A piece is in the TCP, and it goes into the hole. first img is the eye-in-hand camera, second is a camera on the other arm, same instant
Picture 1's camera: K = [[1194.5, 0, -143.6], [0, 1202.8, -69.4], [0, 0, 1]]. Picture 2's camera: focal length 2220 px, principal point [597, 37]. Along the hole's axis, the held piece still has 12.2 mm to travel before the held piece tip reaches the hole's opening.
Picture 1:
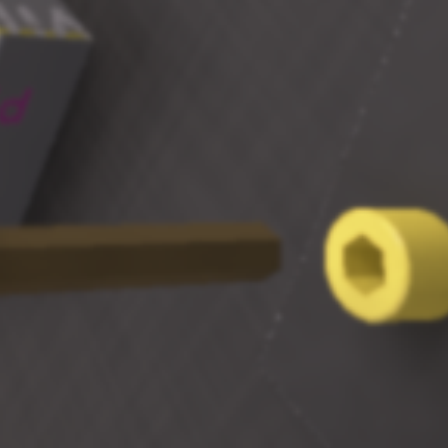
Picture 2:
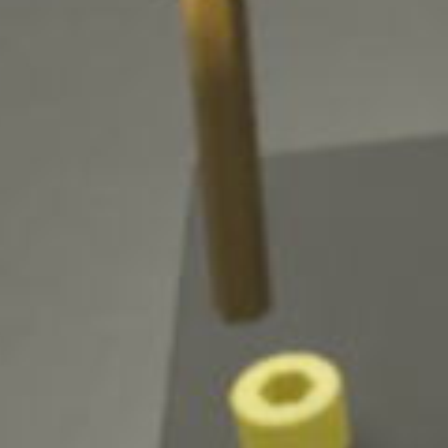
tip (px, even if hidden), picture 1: [264, 251]
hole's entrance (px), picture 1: [363, 264]
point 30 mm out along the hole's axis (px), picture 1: [154, 267]
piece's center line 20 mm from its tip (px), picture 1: [132, 256]
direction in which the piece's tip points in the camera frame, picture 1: [0.88, 0.09, 0.46]
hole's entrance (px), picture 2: [286, 388]
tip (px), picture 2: [243, 311]
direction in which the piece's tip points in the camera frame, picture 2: [0.00, 0.88, 0.48]
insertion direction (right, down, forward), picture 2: [0.08, 0.85, 0.52]
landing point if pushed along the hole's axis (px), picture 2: [259, 392]
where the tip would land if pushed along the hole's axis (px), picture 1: [344, 250]
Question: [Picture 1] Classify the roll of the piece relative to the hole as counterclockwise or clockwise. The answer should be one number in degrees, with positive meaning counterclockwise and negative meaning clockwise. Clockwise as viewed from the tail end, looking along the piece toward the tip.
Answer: 0.0
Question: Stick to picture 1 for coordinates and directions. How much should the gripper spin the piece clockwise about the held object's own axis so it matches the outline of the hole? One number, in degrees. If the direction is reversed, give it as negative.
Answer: 0.0
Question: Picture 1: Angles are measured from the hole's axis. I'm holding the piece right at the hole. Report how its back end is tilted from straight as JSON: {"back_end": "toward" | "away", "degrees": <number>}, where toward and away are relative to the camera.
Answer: {"back_end": "toward", "degrees": 5.1}
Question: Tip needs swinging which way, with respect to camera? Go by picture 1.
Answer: Toward the camera.
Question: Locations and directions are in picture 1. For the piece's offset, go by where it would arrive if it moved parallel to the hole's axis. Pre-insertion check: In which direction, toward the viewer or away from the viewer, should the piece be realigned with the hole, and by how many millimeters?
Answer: Toward the viewer, 2.7 mm
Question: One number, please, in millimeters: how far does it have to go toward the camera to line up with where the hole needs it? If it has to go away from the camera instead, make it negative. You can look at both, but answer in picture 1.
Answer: +2.7 mm
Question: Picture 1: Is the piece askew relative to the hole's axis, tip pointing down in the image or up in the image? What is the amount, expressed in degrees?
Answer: 1.3° up
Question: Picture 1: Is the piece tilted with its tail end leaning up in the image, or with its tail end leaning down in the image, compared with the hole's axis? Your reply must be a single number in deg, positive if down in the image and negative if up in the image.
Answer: +1.3
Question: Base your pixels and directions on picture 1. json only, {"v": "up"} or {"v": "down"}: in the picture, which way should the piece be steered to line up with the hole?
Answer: {"v": "down"}
